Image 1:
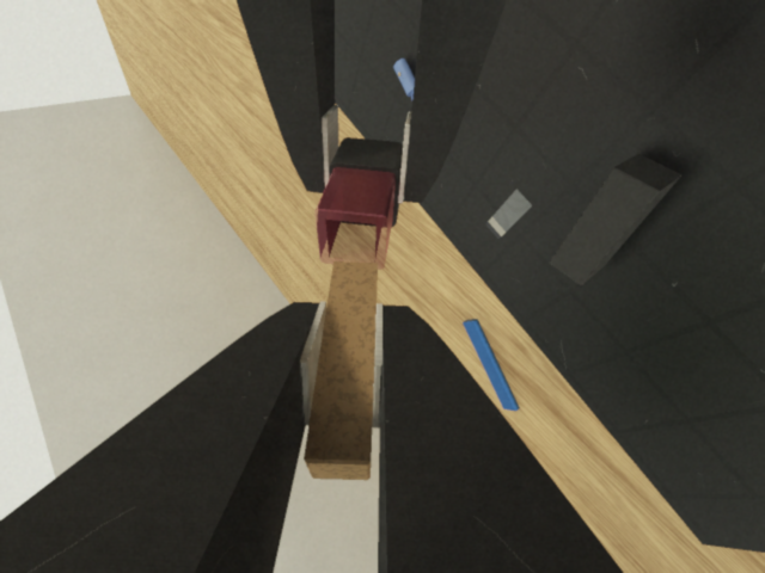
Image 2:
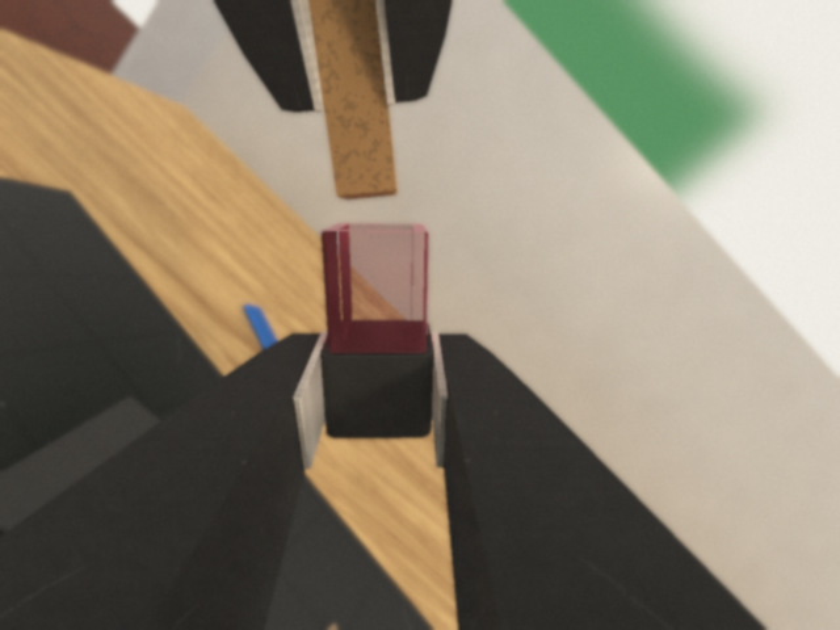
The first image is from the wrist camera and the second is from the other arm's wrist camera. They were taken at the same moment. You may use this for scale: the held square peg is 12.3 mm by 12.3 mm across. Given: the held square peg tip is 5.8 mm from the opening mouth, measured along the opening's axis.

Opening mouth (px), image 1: (351, 241)
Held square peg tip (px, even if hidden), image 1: (356, 275)
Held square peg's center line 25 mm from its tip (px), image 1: (349, 350)
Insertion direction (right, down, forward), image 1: [0.12, -0.71, 0.69]
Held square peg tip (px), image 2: (369, 196)
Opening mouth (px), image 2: (378, 226)
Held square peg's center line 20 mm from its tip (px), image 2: (357, 96)
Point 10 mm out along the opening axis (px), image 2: (377, 175)
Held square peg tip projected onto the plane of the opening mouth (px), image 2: (370, 223)
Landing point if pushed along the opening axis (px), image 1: (359, 262)

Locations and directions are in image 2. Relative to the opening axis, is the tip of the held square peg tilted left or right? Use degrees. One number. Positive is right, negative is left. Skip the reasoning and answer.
+6

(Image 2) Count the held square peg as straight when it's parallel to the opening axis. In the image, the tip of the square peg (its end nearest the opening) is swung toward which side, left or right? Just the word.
right

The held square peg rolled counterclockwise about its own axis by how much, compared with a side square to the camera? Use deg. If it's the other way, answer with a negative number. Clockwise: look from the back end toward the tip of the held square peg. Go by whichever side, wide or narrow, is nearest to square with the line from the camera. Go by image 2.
-5

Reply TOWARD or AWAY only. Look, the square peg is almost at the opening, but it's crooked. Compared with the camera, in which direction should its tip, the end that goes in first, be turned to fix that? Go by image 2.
AWAY

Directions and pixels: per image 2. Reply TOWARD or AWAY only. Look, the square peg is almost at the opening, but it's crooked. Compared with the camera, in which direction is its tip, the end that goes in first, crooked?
TOWARD

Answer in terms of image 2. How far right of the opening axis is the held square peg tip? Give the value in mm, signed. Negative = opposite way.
-1.7

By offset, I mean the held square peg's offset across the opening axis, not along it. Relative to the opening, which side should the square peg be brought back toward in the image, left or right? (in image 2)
Right

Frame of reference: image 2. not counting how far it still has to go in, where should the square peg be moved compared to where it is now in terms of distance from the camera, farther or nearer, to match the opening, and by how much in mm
nearer, 7.8 mm

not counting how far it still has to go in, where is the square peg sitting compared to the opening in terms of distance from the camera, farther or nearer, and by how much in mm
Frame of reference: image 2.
farther, 7.8 mm

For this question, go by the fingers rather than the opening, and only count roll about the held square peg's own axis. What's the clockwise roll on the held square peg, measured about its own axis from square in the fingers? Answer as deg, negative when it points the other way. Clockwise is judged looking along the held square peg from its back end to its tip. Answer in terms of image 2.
0
